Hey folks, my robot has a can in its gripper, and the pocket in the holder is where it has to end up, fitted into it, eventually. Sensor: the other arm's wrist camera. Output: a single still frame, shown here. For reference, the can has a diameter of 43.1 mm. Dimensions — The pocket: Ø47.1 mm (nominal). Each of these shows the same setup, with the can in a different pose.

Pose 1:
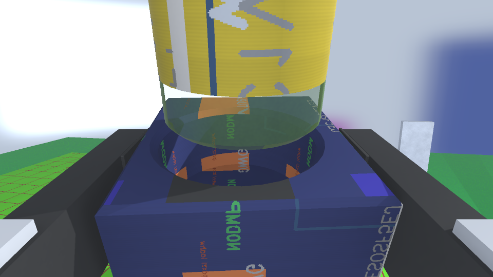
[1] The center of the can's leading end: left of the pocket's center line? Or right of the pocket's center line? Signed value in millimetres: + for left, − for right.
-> -1.4
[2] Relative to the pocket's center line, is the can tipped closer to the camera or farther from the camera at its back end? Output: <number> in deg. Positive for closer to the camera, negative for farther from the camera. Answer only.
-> 0
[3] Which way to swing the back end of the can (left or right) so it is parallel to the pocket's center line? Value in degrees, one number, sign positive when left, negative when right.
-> 0
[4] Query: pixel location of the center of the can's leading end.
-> [242, 117]
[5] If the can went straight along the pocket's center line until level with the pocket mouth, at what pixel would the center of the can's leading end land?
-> [242, 137]

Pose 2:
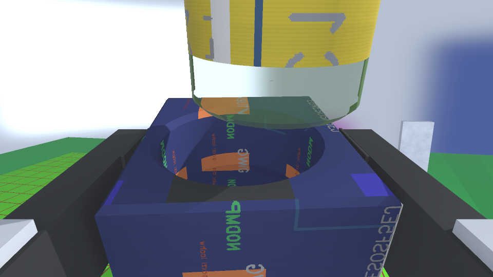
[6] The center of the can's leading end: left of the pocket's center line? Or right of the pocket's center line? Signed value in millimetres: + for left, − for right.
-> -9.9
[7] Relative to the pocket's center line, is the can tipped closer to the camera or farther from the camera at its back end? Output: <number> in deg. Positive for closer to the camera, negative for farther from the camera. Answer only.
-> 0
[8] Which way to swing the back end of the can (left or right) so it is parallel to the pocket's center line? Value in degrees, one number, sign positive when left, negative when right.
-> 0
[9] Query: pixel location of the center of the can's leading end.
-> [273, 99]
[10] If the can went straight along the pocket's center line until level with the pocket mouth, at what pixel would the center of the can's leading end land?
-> [271, 141]

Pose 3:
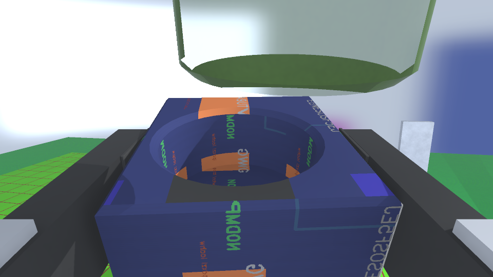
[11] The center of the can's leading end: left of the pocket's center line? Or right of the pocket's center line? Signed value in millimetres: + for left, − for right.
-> -12.3
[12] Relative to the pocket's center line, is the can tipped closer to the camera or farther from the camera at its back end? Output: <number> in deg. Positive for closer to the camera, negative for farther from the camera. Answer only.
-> -1
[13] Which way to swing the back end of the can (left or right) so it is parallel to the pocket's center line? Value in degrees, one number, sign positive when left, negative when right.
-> -1
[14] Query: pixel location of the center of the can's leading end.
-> [291, 68]
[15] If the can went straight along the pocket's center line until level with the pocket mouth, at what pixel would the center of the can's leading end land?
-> [283, 172]

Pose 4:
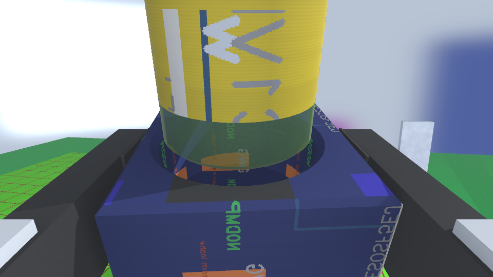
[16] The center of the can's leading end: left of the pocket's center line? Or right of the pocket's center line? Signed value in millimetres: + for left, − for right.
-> 0.1
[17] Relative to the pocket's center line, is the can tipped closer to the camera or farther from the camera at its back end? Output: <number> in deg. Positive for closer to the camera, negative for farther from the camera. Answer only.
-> 0
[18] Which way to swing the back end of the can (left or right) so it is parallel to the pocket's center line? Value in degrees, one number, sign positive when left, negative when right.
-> 0
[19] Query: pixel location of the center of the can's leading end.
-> [237, 134]
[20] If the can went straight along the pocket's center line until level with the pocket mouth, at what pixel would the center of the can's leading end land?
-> [237, 135]

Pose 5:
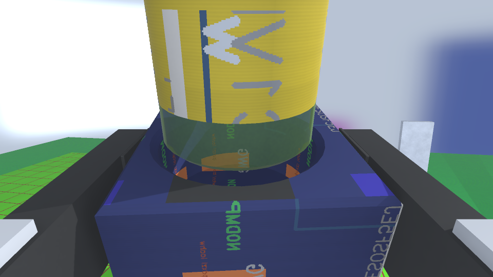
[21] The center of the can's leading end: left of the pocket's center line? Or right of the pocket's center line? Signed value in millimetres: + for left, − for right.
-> 0.0
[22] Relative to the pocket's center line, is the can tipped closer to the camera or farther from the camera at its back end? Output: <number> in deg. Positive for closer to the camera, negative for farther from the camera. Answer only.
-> 0
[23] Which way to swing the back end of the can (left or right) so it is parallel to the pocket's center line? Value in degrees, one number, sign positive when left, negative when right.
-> 0
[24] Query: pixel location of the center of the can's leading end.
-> [237, 135]
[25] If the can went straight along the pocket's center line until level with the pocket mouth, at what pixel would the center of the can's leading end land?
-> [237, 135]

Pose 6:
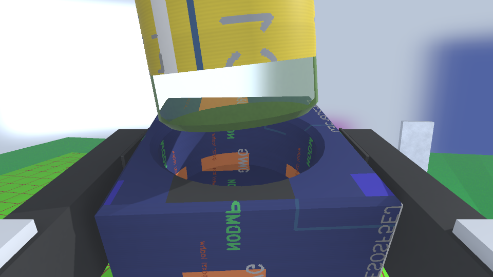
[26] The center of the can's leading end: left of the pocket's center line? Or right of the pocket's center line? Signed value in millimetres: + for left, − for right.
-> -0.4
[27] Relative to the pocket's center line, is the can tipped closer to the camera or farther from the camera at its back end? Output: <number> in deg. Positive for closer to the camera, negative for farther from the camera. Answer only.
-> -11
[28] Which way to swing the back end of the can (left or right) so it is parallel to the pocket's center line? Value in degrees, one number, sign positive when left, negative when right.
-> -6
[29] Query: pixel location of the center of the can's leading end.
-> [239, 113]
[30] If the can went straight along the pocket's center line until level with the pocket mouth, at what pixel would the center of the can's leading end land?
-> [239, 140]
